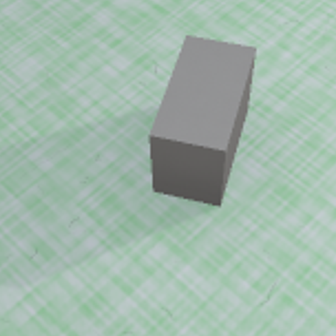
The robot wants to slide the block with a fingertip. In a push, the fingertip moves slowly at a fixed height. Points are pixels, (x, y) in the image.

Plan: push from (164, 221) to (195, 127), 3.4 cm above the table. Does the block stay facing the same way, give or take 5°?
Yes.
